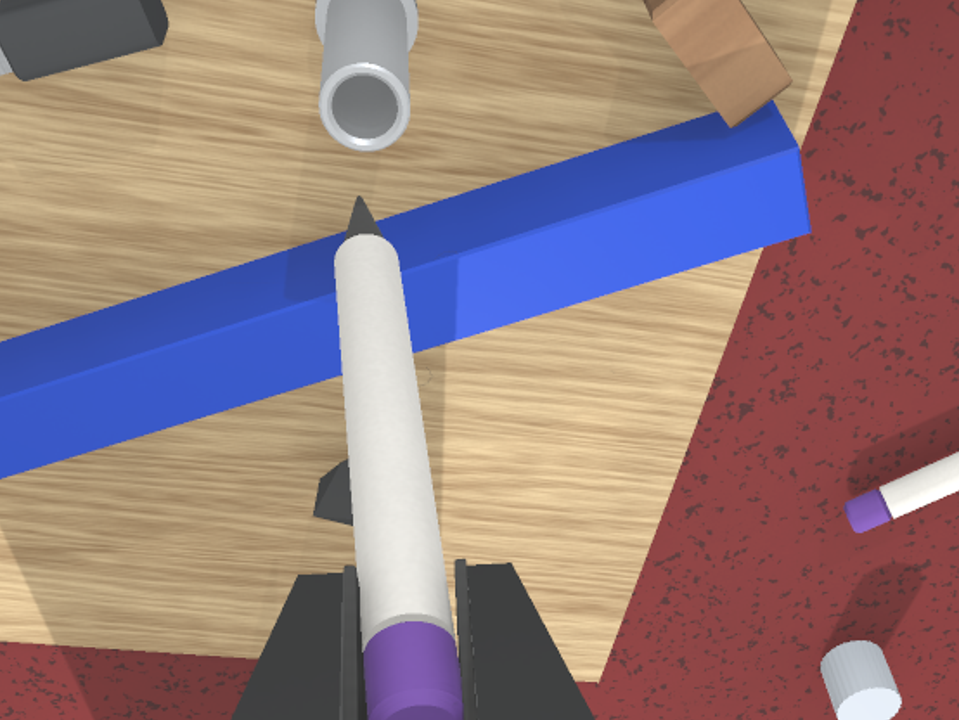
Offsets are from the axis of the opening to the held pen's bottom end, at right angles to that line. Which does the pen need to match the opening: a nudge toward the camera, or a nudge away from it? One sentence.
It needs a nudge toward the camera.
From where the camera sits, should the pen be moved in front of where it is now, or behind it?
in front
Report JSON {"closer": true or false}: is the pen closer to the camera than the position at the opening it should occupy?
{"closer": false}
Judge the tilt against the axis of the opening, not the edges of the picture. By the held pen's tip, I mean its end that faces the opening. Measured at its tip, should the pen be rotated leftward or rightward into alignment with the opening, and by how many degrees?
Rightward, 4°
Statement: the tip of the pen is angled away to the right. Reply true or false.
false
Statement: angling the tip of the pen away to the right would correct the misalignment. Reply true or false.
true
